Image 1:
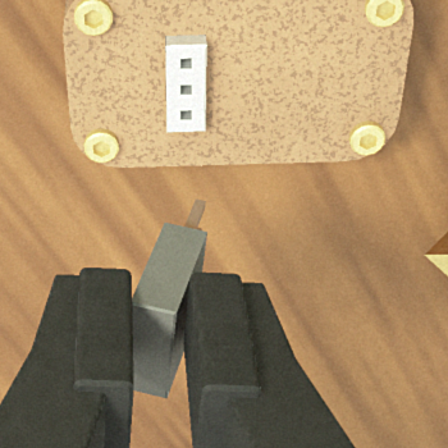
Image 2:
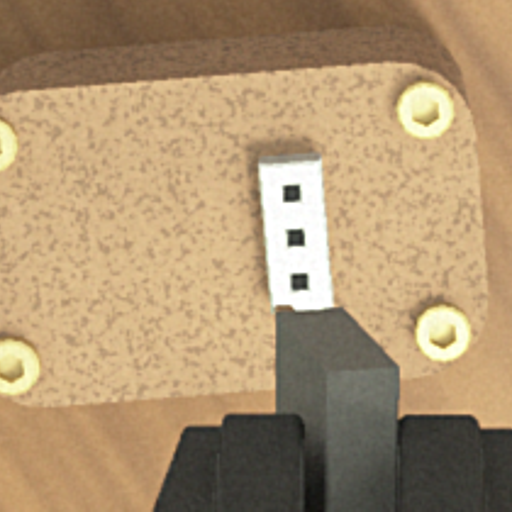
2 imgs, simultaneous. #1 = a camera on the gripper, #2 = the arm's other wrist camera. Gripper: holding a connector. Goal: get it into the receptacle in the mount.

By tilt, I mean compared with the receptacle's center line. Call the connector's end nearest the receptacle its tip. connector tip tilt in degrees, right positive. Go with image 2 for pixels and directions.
-15.9
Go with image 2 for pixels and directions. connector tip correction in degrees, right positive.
15.9
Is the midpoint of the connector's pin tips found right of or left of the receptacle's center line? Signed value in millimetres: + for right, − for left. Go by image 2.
0.0
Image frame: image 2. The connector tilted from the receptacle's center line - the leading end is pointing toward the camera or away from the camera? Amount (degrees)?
Away, 3.4 deg
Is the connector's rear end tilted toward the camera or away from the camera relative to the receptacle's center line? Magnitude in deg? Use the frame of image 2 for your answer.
Toward, 3.4 deg
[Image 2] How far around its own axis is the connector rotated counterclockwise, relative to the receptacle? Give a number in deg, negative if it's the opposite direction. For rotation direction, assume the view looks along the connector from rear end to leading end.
-5.1
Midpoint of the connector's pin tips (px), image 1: (196, 231)
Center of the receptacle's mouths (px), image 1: (186, 91)
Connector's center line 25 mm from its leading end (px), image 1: (152, 344)
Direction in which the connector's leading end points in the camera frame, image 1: [0.27, -0.67, 0.69]
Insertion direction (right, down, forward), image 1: [-0.01, -0.69, 0.73]
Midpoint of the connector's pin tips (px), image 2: (282, 365)
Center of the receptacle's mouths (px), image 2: (295, 238)
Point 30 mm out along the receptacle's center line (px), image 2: (285, 328)
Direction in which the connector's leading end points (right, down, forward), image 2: [-0.28, -0.08, 0.96]
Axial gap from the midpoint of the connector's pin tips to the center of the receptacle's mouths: 40.1 mm
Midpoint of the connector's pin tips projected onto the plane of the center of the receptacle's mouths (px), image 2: (295, 238)
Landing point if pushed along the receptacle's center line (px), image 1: (186, 90)
